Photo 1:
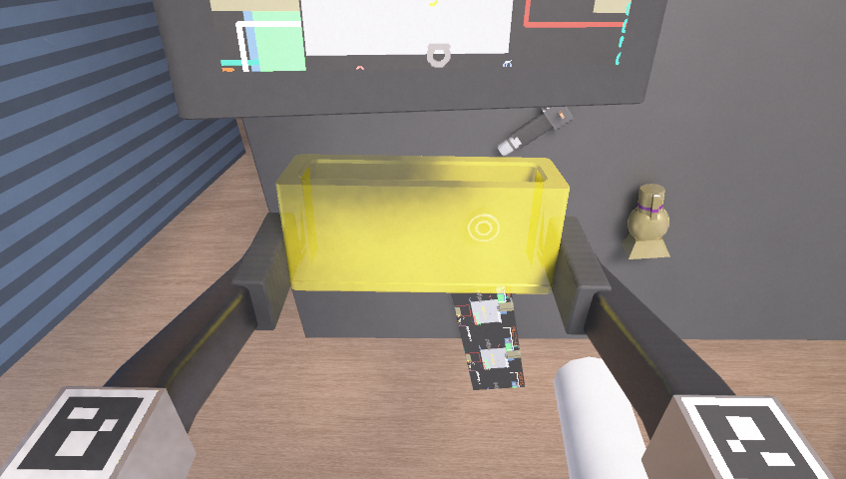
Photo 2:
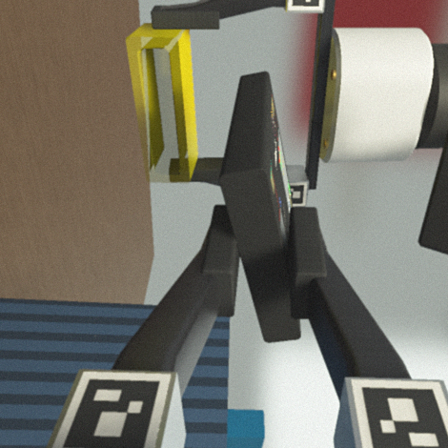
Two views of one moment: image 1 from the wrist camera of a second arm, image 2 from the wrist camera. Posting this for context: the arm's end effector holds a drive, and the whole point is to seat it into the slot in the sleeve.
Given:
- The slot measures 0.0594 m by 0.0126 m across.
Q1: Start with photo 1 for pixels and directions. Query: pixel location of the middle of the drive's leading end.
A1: [425, 101]
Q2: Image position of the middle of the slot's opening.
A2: [422, 170]
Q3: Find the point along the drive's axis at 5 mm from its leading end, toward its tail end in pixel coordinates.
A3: [426, 60]
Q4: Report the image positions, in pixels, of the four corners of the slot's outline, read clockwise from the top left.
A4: [310, 160], [535, 163], [546, 180], [299, 177]
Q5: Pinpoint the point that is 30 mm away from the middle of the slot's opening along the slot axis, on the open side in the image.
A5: [424, 41]
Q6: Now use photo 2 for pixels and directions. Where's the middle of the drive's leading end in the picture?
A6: [268, 144]
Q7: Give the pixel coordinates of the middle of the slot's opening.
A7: [160, 117]
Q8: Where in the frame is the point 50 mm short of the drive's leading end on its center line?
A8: [266, 210]
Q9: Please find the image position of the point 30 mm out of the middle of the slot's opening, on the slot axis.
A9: [145, 144]
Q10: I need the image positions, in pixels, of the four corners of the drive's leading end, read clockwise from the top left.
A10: [238, 75], [268, 70], [292, 202], [267, 206]
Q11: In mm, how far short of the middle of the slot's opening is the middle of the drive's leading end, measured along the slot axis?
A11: 27.6 mm
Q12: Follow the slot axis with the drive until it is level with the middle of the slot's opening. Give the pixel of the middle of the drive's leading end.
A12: [268, 119]
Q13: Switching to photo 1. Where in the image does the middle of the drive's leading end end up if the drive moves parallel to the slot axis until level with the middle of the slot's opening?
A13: [422, 277]
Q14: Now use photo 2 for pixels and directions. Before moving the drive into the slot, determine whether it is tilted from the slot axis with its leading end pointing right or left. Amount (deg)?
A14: 0°
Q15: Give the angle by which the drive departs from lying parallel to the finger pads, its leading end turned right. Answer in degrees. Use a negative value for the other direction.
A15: 0
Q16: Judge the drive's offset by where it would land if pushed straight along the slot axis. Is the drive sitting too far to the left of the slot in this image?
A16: No
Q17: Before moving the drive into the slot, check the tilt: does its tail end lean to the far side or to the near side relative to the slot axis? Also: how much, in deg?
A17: 0°
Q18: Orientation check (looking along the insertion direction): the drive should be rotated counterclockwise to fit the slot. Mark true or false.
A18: False
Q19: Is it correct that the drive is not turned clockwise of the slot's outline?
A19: Yes
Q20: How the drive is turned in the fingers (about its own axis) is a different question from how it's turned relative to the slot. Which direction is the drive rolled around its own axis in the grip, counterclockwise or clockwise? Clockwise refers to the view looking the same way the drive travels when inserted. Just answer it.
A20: Counterclockwise
